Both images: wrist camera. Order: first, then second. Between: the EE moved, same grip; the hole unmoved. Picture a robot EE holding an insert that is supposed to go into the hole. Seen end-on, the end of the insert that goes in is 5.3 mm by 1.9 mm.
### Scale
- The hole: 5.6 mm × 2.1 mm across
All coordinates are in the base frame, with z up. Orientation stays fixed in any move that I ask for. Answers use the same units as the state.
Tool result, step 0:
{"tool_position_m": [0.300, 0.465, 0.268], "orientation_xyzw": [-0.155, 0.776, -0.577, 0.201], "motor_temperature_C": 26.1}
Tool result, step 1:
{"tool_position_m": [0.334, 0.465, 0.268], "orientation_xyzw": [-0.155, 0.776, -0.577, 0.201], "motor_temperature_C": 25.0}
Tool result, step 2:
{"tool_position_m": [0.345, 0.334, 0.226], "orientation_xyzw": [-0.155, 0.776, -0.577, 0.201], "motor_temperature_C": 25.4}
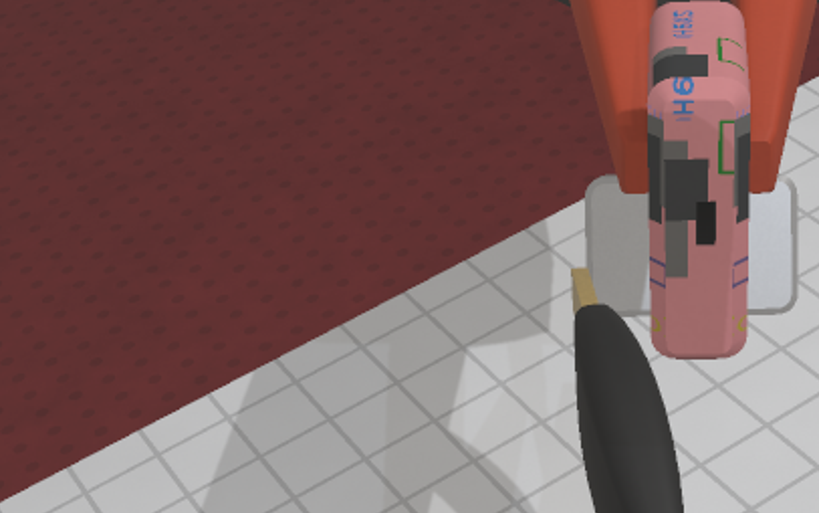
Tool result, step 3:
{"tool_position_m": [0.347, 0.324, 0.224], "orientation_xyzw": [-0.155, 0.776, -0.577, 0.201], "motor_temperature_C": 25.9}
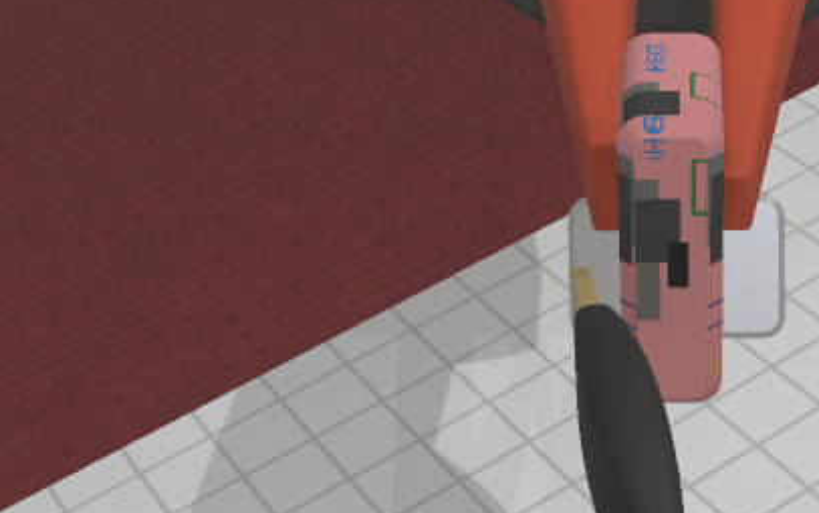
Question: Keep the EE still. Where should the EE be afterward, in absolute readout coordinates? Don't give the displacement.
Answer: [0.347, 0.324, 0.224]
